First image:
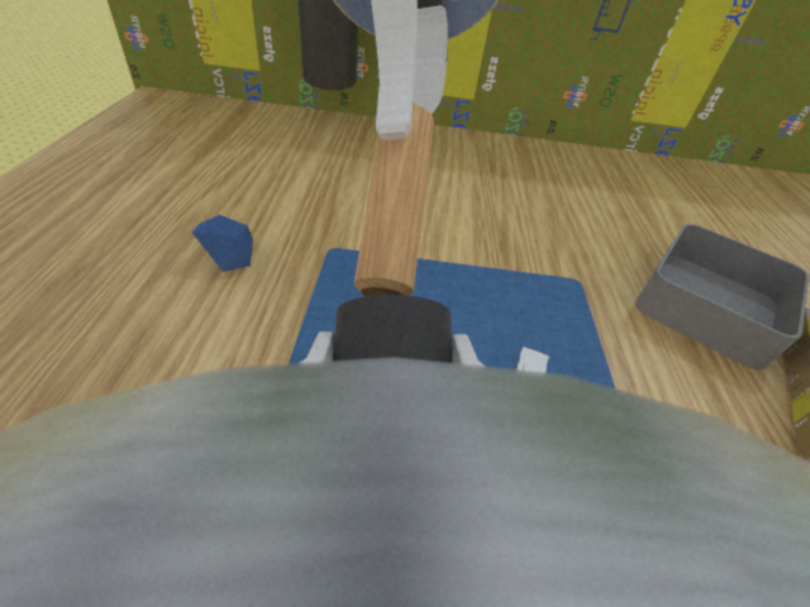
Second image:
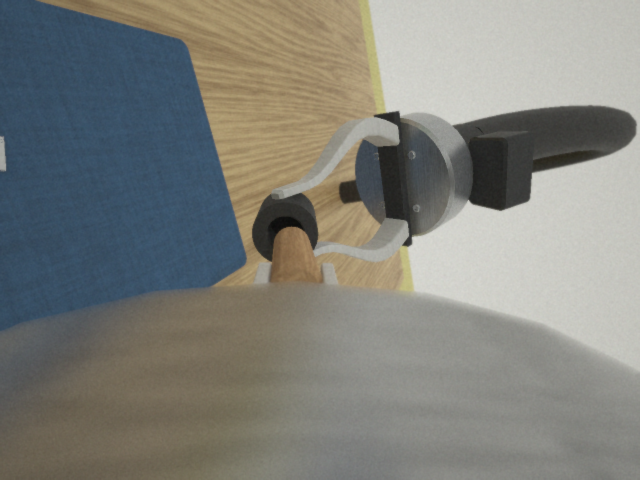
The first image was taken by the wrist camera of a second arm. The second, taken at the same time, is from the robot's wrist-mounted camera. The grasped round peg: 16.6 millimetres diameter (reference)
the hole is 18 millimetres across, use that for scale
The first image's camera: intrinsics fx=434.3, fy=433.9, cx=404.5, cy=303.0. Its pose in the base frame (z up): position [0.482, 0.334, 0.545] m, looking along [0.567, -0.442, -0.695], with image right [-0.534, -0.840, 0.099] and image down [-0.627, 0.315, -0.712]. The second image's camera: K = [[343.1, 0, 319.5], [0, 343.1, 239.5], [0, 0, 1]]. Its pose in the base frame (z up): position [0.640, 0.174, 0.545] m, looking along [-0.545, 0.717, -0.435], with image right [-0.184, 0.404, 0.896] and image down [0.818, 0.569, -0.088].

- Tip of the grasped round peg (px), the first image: [382, 294]
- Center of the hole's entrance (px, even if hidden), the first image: [393, 315]
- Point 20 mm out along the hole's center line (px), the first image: [395, 251]
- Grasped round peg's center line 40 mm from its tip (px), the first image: [400, 169]
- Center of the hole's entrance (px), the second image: [285, 234]
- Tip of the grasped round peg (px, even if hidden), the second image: [291, 243]
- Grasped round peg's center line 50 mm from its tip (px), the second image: [296, 278]
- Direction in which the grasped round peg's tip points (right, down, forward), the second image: [-0.11, -0.22, 0.97]
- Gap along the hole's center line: 5.1 mm
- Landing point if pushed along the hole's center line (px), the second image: [291, 239]
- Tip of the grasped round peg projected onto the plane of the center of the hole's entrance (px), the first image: [382, 312]
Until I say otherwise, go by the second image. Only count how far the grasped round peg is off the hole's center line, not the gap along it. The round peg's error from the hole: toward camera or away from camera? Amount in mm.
Away from camera, 2.2 mm.
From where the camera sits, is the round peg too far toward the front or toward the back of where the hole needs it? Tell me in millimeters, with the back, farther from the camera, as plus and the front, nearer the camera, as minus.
+2.2 mm
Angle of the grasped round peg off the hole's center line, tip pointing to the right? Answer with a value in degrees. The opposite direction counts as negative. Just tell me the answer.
-2
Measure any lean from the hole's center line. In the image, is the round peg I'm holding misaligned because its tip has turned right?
No
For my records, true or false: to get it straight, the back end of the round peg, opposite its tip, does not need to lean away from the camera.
False
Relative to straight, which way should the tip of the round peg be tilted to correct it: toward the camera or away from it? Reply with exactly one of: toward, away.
toward
